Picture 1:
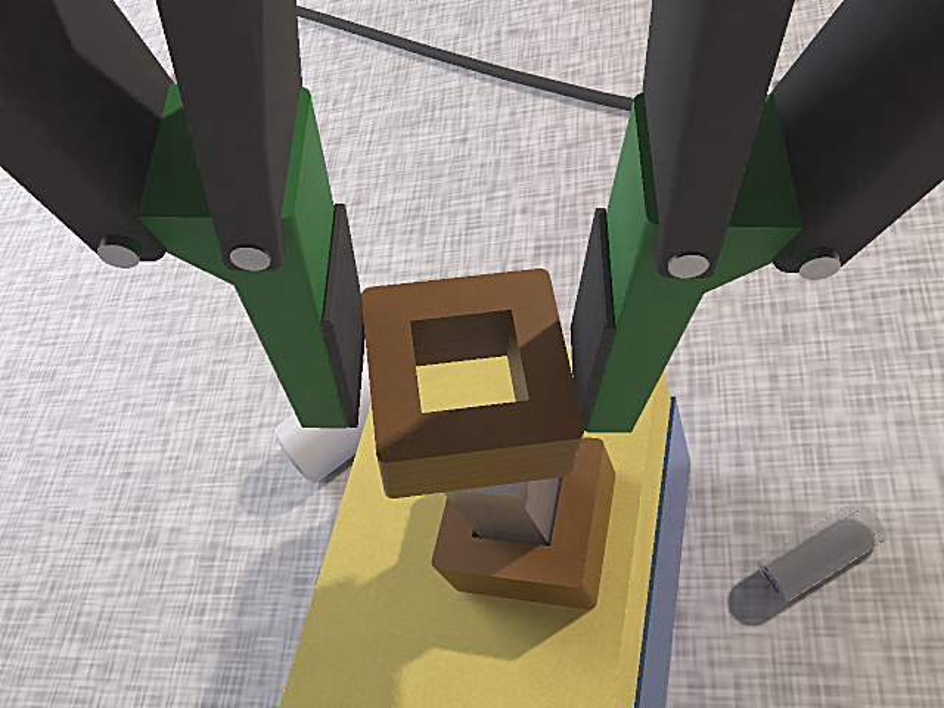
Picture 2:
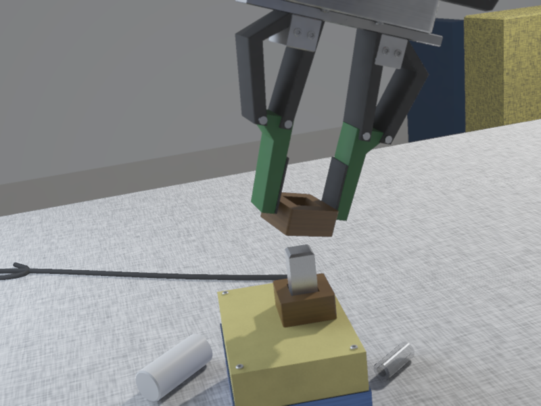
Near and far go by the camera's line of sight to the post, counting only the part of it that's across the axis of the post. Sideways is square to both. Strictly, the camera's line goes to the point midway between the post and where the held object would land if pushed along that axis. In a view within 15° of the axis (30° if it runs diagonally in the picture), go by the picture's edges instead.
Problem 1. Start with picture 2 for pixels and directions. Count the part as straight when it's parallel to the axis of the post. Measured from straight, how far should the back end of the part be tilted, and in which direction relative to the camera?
3.5°, toward the camera

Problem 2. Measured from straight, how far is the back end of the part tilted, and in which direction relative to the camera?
3.5°, away from the camera

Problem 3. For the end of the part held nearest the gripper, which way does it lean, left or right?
right

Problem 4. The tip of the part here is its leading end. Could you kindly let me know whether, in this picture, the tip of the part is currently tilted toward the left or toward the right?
The tip is tilted toward the left.

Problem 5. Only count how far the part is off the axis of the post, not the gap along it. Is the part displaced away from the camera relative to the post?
Yes

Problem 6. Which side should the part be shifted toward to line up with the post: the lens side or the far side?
the lens side

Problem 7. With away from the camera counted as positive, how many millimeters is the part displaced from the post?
3.6 mm

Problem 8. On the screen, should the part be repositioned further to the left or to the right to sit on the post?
It should be repositioned further to the right.
